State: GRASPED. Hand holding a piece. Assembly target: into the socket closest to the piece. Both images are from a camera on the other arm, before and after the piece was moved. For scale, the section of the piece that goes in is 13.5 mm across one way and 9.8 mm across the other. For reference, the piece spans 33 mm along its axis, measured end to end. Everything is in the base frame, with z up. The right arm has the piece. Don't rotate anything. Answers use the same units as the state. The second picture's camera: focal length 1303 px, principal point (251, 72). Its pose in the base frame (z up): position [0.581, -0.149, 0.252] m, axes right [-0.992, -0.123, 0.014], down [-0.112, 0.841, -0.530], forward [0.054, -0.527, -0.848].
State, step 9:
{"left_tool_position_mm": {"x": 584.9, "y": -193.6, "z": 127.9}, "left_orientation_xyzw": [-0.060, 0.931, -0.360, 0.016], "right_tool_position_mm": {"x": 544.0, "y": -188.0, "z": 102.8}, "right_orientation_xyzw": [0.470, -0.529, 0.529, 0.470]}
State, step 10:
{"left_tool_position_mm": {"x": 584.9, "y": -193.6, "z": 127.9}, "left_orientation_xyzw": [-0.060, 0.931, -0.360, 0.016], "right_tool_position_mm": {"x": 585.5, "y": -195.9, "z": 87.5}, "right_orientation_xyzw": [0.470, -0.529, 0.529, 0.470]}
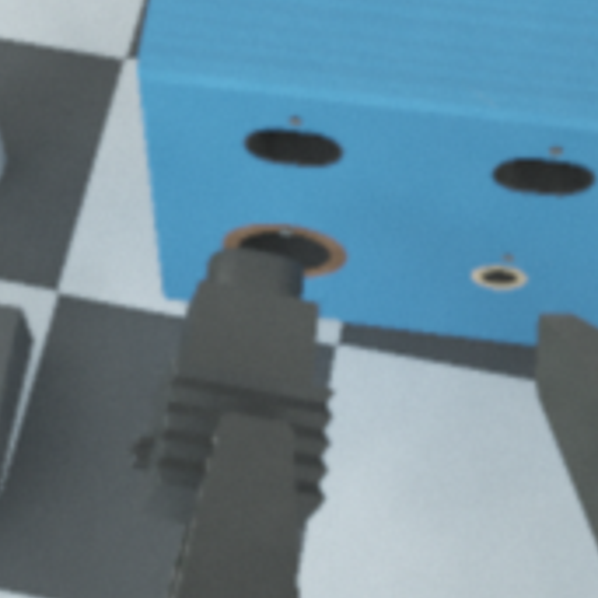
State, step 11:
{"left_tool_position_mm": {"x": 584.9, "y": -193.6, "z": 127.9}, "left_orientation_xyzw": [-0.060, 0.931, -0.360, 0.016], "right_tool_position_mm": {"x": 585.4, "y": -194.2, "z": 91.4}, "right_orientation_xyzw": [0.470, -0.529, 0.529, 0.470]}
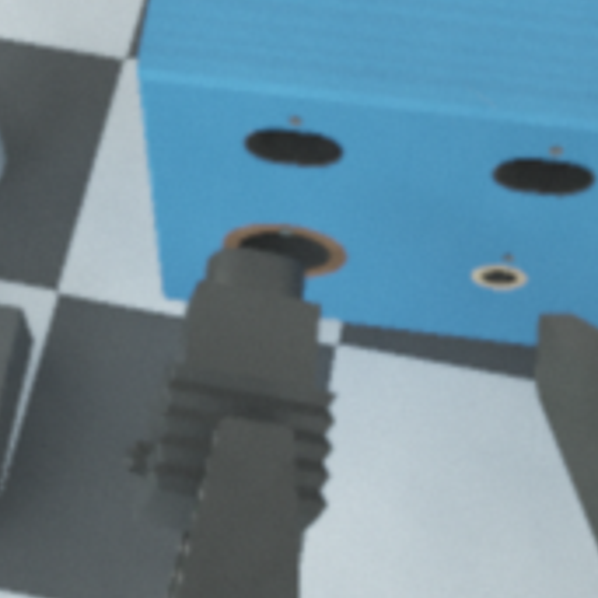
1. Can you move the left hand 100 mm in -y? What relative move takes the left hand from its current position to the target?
{"x": 0.0, "y": -100.0, "z": 0.0}
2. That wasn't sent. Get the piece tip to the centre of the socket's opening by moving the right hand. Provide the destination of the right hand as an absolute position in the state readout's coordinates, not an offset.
{"x": 582.5, "y": -214.5, "z": 87.4}
